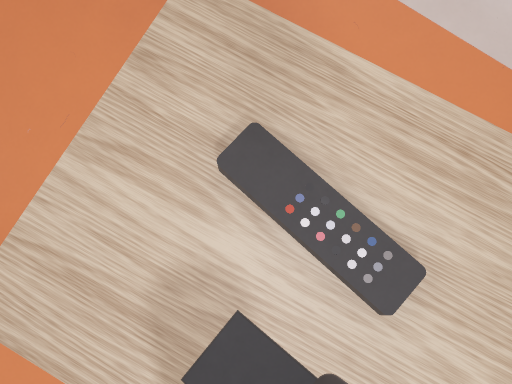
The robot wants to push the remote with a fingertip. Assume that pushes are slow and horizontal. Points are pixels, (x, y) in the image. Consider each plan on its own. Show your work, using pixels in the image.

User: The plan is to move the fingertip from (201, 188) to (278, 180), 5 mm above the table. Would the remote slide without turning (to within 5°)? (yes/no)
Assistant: Center of mass: (317, 217)
Looking along the push, its line passes 34 mm left of the center of mass.
Pushing on the left turns it clockwise.
Answer: no

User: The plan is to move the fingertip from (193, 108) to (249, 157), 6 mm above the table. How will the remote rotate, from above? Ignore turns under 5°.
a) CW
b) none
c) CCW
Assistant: Center of mass: (317, 217)
Looking along the push, its line passes 1 mm left of the center of mass.
That leaves almost no lever to turn it.
Answer: b

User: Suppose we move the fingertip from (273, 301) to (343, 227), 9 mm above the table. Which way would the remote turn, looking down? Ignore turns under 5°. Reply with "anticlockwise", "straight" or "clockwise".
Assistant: Center of mass: (317, 217)
Looking along the push, its line passes 20 mm right of the center of mass.
Pushing on the right turns it counterclockwise.
Answer: anticlockwise
